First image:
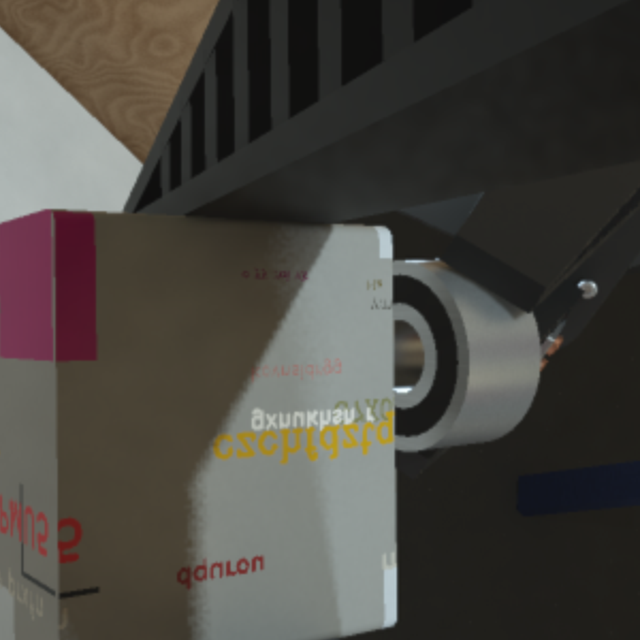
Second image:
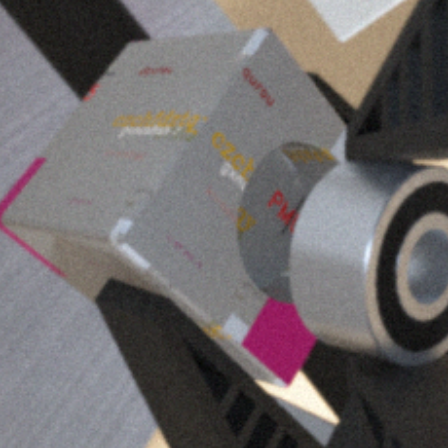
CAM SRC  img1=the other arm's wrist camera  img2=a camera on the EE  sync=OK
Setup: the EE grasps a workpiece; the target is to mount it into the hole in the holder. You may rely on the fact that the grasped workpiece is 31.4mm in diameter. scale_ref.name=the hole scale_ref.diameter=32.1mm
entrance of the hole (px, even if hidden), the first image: (300, 427)
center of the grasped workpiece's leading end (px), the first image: (399, 355)
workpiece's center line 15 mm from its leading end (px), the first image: (467, 351)
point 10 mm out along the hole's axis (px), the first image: (354, 423)
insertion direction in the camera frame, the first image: [-0.87, 0.01, -0.49]
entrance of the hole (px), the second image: (300, 221)
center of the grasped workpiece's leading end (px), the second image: (357, 251)
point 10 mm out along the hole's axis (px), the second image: (337, 226)
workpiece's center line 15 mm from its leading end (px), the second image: (430, 266)
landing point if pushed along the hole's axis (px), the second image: (253, 237)
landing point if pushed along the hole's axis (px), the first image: (268, 360)
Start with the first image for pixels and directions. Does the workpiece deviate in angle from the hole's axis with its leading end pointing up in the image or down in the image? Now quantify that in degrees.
down, 1 deg
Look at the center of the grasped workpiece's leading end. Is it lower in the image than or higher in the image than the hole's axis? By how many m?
higher, 0.010 m
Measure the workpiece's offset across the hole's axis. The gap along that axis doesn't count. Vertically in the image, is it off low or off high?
High
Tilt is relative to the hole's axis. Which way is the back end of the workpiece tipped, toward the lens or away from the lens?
Toward the lens
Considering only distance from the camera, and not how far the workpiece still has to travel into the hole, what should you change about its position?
Move it closer to the camera
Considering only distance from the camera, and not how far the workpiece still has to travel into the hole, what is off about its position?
It is too far from the camera
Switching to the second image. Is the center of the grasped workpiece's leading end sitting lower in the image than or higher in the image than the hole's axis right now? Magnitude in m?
lower, 0.004 m
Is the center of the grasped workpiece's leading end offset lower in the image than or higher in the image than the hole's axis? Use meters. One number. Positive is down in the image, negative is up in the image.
+0.004
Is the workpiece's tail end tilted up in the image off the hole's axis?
no
